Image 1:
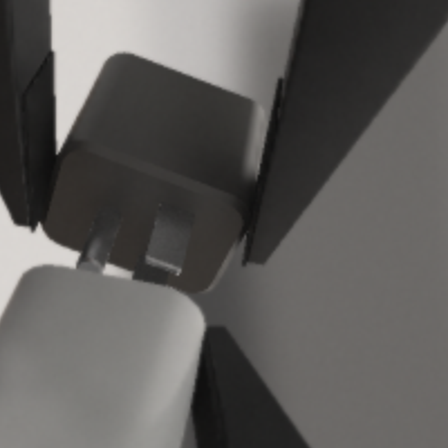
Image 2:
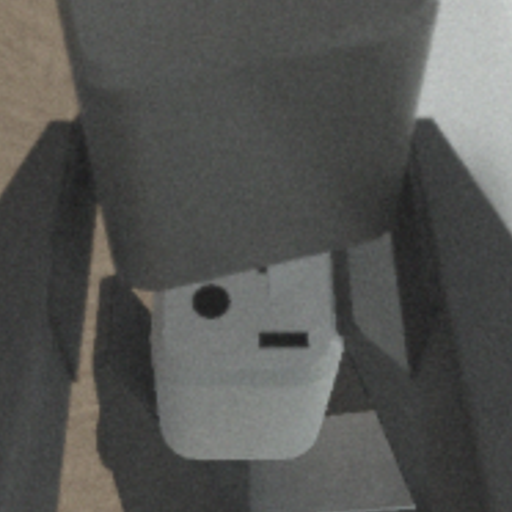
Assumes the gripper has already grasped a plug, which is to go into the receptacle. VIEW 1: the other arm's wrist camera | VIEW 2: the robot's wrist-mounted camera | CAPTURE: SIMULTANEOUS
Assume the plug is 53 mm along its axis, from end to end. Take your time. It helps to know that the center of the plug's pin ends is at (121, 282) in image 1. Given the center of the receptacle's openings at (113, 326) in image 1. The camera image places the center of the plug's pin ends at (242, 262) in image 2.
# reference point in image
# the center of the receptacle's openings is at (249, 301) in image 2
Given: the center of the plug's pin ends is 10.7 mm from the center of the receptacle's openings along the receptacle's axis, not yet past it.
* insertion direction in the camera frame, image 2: [-0.04, 0.59, 0.81]
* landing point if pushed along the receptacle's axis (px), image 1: (104, 327)

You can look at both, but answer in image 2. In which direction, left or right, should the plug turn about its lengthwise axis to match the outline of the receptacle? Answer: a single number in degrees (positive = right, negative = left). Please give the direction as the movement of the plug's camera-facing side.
-15

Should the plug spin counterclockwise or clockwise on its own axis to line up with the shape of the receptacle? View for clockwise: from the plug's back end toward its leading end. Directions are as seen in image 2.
clockwise
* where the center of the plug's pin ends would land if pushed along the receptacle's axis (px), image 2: (240, 296)
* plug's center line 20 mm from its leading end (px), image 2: (241, 176)
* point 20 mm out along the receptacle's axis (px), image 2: (255, 233)
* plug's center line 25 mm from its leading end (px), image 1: (148, 198)
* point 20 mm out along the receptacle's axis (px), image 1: (142, 244)

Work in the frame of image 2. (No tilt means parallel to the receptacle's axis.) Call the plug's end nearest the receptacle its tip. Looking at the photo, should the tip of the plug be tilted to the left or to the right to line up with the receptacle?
To the left.

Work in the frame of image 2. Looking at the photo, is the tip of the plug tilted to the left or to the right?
To the right.

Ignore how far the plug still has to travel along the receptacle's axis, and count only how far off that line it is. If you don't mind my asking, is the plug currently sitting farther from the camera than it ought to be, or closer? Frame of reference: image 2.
farther

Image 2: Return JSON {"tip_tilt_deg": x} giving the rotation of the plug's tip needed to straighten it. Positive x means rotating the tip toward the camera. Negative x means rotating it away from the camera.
{"tip_tilt_deg": -3}

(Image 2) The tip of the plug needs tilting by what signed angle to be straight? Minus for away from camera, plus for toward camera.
-3°

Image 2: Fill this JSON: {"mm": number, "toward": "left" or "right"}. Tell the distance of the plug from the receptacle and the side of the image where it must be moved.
{"mm": 1, "toward": "right"}

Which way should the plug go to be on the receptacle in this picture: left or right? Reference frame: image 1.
right

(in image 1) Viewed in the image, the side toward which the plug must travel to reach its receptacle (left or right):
Right
